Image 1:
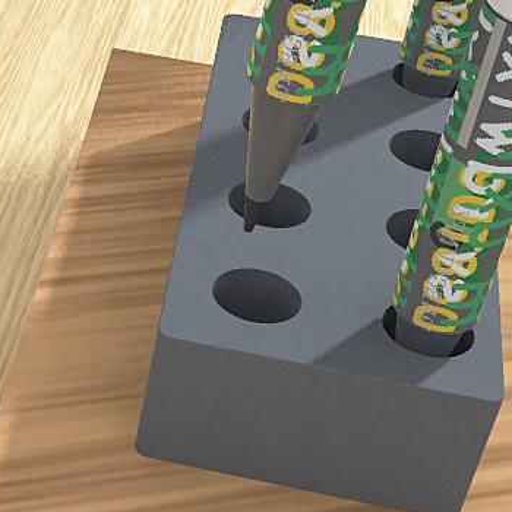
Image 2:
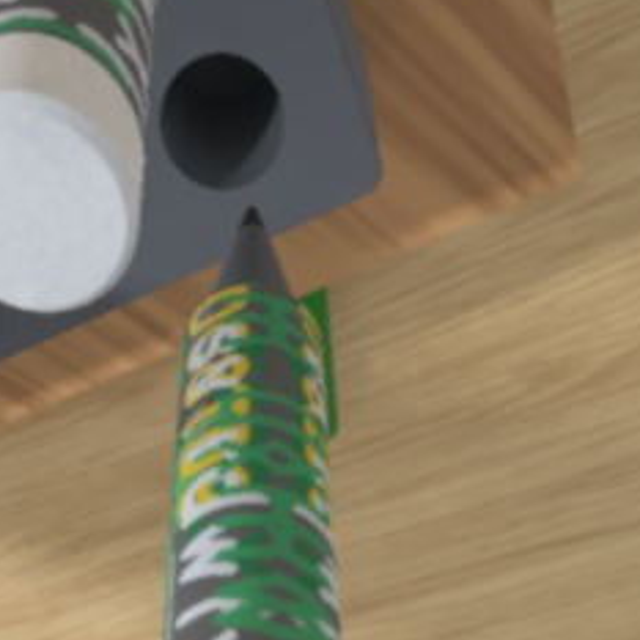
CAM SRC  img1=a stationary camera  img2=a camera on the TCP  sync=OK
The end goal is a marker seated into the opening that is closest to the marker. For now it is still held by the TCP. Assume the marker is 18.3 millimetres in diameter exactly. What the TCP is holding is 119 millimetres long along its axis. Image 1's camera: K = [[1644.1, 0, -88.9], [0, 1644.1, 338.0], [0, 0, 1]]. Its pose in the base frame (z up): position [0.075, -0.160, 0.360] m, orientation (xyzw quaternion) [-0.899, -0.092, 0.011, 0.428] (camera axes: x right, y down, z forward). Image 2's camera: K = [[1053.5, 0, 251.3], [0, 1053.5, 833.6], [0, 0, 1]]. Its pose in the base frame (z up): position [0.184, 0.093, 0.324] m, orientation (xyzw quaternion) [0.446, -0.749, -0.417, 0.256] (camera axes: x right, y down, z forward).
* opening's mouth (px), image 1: [256, 295]
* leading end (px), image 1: [247, 229]
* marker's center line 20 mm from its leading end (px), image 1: [271, 151]
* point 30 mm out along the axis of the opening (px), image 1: [284, 181]
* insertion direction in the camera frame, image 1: [-0.06, 0.77, 0.63]
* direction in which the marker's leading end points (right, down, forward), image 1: [-0.10, 0.75, 0.65]
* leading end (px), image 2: [251, 212]
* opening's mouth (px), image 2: [222, 124]
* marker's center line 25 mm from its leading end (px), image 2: [251, 303]
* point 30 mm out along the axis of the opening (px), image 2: [221, 232]
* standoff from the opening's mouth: 18.1 mm
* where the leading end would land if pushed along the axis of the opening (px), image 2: [250, 150]
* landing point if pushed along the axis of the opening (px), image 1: [232, 297]
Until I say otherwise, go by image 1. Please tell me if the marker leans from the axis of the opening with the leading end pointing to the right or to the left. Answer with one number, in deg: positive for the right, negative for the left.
-3
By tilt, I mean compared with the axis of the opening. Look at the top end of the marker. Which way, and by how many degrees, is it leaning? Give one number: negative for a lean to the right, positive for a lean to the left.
-3°
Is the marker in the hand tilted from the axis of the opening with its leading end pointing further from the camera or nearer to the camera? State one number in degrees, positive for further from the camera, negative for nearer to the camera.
0
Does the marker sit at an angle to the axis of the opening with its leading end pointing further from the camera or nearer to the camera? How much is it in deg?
0°
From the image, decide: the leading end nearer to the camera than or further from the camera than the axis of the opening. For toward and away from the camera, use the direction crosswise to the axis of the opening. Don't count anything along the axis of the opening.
nearer
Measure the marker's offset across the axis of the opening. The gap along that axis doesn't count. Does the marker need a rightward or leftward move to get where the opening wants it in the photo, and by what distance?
Rightward, 5.0 mm
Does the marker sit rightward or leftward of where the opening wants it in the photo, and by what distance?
Leftward, 5.0 mm
